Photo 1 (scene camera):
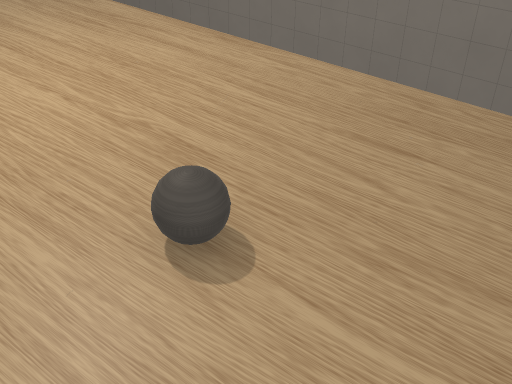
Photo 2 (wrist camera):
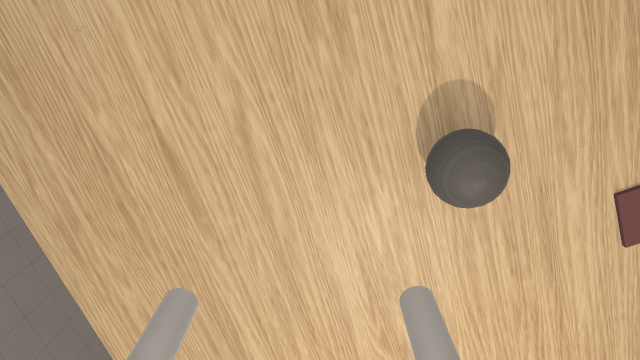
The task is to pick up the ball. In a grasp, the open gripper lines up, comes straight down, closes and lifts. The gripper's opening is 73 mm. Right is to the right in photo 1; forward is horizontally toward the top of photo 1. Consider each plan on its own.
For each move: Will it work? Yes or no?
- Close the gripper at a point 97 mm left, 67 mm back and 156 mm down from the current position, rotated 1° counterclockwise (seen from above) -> Yes
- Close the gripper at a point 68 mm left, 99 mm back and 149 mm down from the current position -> No
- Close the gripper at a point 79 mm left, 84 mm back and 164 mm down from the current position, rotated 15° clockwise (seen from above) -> No
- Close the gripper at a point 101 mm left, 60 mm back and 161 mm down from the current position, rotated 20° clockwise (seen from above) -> Yes
